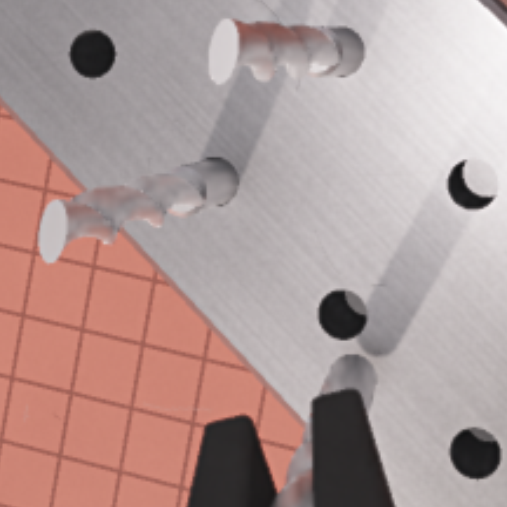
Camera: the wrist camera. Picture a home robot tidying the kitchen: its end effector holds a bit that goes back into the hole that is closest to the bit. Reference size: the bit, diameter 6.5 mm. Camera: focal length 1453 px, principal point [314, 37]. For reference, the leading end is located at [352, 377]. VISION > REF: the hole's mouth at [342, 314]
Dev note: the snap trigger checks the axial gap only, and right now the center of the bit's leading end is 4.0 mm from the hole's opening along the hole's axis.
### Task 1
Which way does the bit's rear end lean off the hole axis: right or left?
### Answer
Right

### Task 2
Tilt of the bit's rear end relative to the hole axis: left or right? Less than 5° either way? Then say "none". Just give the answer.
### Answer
Right

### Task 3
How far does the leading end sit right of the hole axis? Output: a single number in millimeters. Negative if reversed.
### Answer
2.2

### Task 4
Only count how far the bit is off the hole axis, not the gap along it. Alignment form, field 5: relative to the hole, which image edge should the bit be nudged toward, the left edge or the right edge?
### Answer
Left edge

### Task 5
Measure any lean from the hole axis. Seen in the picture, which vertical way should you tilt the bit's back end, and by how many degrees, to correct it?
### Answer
Down, 2°

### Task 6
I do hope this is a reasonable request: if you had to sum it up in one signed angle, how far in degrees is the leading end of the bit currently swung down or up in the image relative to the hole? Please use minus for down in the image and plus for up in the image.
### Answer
-2°

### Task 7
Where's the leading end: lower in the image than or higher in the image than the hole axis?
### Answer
Lower
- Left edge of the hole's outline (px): [317, 313]
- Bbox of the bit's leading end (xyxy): [333, 358, 372, 397]
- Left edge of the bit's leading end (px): [333, 377]
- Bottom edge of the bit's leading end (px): [352, 397]
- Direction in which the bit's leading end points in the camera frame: [0.09, 0.04, 1.00]
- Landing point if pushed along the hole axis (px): [358, 371]
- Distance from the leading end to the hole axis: 7.8 mm
